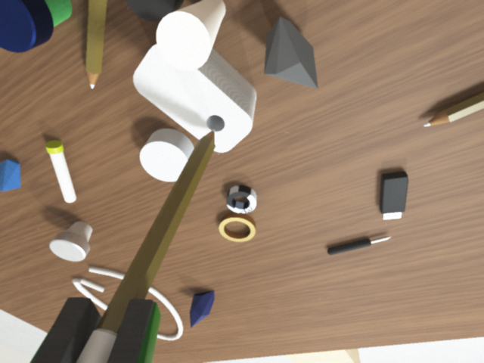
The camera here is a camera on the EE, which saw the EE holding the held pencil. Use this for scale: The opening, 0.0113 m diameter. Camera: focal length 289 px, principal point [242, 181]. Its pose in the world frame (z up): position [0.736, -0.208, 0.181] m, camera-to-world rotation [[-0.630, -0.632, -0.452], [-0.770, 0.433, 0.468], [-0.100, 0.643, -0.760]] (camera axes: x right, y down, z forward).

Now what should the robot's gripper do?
Tilt the held pencil's rear end 5° right and 7° towards the camera, pivoting on its leading end. Move the held pencil 4 mm towards the camera. Then guide it straight in.
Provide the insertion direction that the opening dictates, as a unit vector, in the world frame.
[0.00, 0.00, -1.00]
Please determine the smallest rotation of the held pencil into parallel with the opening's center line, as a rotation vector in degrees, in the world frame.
[8, -1, 0]
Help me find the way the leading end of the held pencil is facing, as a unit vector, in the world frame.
[-0.02, -0.14, -0.99]
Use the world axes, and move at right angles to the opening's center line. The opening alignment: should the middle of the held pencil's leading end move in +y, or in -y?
-y
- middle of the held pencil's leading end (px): [213, 129]
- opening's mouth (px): [215, 123]
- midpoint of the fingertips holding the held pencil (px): [115, 308]
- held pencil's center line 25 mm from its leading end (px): [200, 155]
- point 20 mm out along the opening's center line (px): [209, 141]
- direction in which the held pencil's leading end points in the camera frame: [0.22, -0.69, 0.69]
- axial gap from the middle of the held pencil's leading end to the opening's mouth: 0 mm
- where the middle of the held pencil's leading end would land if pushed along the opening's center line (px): [214, 129]
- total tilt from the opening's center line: 8°
